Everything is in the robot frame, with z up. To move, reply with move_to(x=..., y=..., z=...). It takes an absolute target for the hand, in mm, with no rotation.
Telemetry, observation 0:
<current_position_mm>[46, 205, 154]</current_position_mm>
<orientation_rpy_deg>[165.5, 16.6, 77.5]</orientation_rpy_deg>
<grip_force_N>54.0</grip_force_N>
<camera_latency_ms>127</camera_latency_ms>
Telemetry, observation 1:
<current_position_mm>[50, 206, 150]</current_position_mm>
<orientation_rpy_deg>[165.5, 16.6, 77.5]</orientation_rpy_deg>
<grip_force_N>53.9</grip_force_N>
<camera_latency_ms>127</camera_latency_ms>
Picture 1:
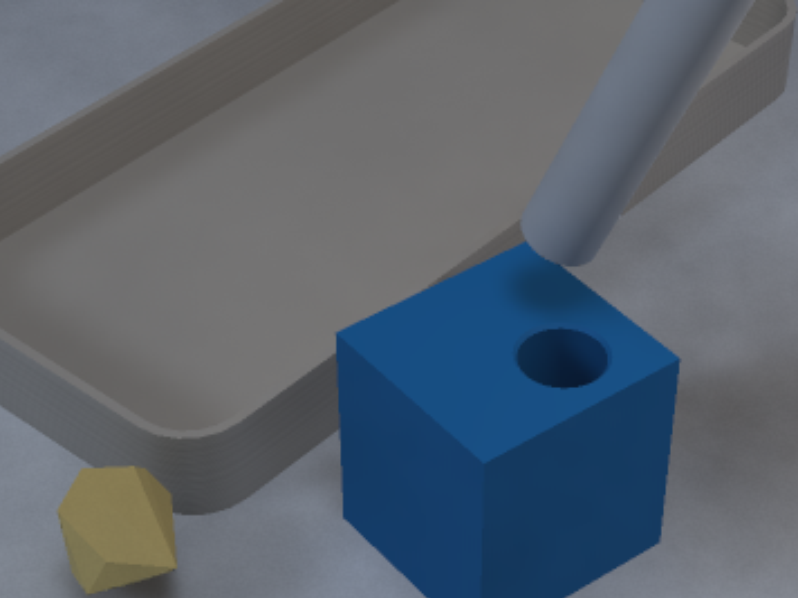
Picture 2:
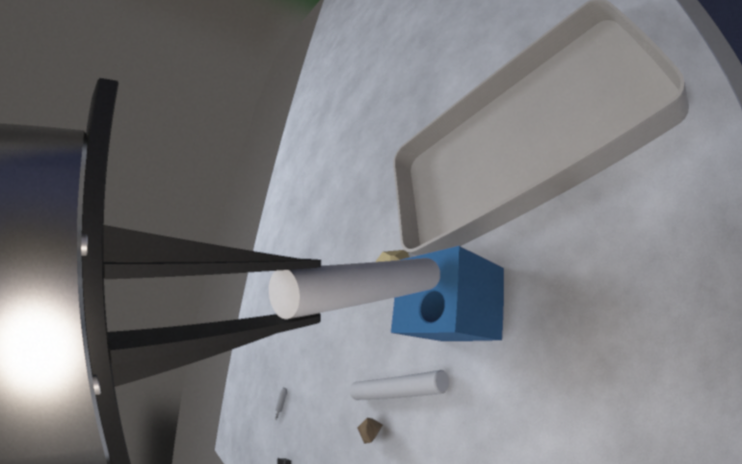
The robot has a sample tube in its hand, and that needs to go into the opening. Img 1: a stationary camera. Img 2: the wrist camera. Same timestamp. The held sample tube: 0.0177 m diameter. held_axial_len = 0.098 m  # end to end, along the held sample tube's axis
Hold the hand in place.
move_to(x=50, y=206, z=150)

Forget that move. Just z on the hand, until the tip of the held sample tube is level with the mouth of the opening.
move_to(x=50, y=206, z=133)

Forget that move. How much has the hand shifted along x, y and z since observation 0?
[4, 1, -4]

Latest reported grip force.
53.9 N
